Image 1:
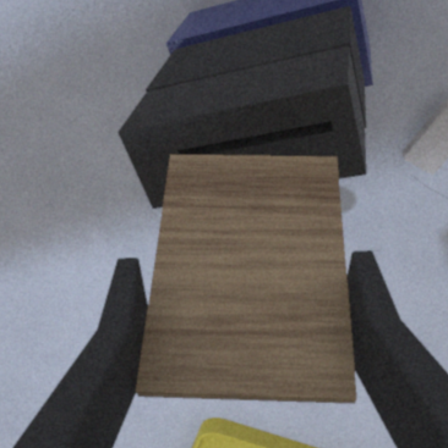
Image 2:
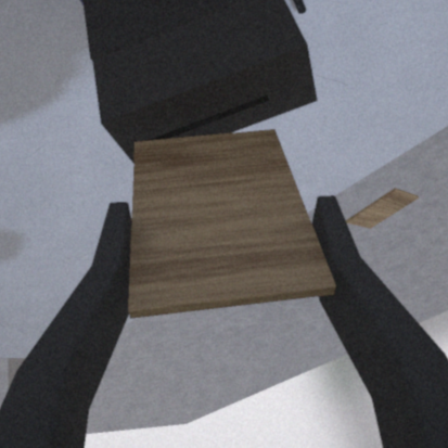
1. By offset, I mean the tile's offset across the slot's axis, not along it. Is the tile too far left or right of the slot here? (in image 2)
left
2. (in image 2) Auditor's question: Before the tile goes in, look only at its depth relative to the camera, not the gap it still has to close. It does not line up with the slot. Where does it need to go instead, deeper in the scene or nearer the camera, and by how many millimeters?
Deeper in the scene, 1.2 mm
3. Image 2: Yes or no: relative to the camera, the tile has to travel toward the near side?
No
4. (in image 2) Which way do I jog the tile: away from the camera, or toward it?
away
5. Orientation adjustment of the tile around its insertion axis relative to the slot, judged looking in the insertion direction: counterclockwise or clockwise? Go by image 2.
counterclockwise
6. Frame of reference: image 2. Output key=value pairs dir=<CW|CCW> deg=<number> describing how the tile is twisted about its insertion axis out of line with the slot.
dir=CW deg=17
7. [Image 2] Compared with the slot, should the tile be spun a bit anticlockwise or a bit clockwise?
anticlockwise
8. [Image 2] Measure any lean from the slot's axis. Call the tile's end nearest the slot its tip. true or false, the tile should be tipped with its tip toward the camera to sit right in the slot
true
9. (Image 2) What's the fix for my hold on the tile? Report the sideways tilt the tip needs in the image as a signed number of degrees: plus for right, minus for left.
-3°
